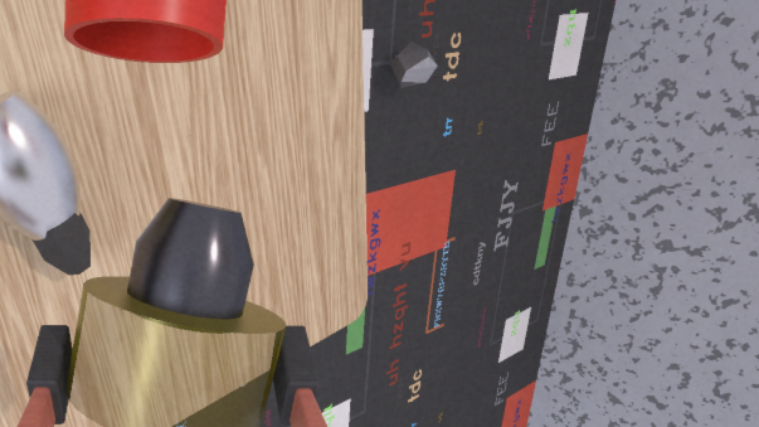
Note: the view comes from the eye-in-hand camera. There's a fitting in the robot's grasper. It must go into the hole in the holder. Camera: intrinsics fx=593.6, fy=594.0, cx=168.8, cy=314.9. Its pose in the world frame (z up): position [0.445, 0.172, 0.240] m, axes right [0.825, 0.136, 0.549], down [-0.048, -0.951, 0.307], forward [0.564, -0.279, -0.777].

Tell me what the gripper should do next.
Swing the fitting's back end 7 degrees to the right and 3 degrees toward the viewer, pivoting on its tip. Move the fitting 13.7 mm to the left and 8.8 mm toward the viewer. Then slide it straight in.

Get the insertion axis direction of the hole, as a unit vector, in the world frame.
[0.00, 0.99, -0.13]

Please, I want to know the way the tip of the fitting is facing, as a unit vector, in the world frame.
[0.08, 1.00, -0.02]

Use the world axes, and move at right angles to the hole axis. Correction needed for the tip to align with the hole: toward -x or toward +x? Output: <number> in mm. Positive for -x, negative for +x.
16.3
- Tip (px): [204, 205]
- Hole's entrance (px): [144, 43]
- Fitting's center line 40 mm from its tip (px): [167, 385]
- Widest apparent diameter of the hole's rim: 141 px
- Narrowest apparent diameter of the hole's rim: 38 px
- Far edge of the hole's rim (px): [146, 60]
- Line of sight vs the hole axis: 76 degrees
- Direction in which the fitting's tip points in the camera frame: [0.19, -0.96, -0.22]
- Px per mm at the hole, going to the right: 5.5

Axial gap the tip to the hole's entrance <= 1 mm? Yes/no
No
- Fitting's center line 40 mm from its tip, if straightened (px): [191, 391]
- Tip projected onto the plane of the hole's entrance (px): [215, 60]
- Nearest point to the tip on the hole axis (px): [135, 200]
